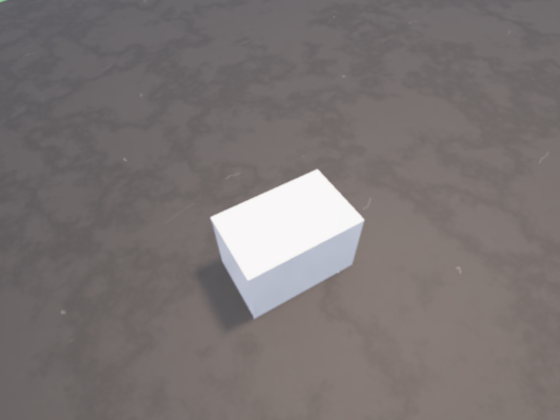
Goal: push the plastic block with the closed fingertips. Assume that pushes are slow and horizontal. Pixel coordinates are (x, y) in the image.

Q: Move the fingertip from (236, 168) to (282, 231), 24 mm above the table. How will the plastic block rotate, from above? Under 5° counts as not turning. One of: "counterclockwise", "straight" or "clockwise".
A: straight
